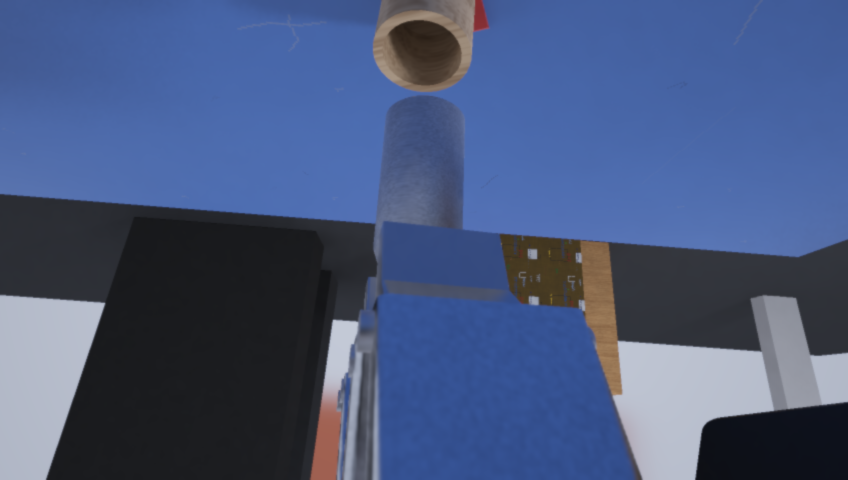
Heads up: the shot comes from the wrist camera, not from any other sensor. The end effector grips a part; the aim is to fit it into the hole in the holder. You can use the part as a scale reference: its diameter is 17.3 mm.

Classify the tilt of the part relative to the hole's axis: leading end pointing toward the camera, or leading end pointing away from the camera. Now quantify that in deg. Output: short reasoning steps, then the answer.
If it were straight, the part would be seen about 49° from end-on
It's seen about 55° from end-on
Its rear end leans 55 - 49 = 6° away from the camera, so its leading end points toward the camera
Final answer: 6 degrees toward
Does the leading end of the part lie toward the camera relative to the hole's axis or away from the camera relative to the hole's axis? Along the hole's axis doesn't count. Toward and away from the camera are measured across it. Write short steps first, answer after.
Leading end at [425, 119], hole at [422, 55]
Gap along the axis ≈ 14.6 mm
Pushed straight in, it lands at [431, 70]
Its miss has a component of 13.9 px away from the camera
Scale that way ≈ 3.49 px/mm
Offset = 13.9 / 3.49 = 4.0 mm
Final answer: away
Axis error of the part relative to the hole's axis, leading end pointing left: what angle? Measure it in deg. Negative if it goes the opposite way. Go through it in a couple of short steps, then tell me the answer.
Leading end at [425, 119]
20 mm back along its center line: [420, 203]
If it were straight, that would be at [416, 198]
The difference has a component of 5.0 px right
At about 4.99 px/mm, that's 5.0 / 4.99 = 1.0 mm
Its rear end leans asin(1.0 / 20) = 3° that way, so its leading end points left
Final answer: 3
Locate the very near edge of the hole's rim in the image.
[425, 20]
